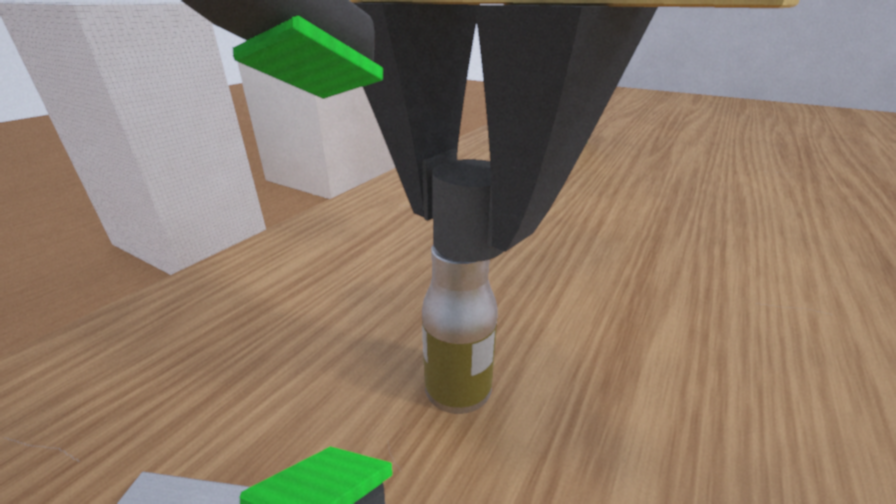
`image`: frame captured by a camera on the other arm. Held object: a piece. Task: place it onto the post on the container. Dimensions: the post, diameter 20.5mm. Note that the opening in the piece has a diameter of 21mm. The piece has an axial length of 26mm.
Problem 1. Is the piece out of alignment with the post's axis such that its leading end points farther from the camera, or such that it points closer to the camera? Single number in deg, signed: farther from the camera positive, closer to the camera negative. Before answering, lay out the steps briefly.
Leading end at (469,243)
20 mm back along its center line: (472,188)
If it were straight, that would be at (471,189)
The difference has a component of 0.3 px farther from the camera
At about 1.21 px/mm, that's 0.3 / 1.21 = 0.2 mm
Its rear end leans asin(0.2 / 20) = 1° that way, so its leading end points closer to the camera
Answer: -1

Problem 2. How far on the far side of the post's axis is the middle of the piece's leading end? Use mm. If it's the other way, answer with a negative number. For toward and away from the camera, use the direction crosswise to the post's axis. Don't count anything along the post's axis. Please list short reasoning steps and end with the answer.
Leading end at (469,243), post at (460,247)
Gap along the axis ≈ 2.0 mm
Pushed straight on, it lands at (469,247)
Its miss has a component of 0.4 px closer to the camera
Scale that way ≈ 1.45 px/mm
Offset = 0.4 / 1.45 = 0.3 mm
Answer: -0.3
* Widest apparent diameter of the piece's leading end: 74 px
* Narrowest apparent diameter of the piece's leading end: 36 px
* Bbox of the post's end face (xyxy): [432, 233, 488, 262]
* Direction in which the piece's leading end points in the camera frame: [-0.02, 0.86, 0.51]
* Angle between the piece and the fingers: 1°
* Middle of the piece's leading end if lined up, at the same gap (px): (460,242)
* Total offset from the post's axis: 3.1 mm
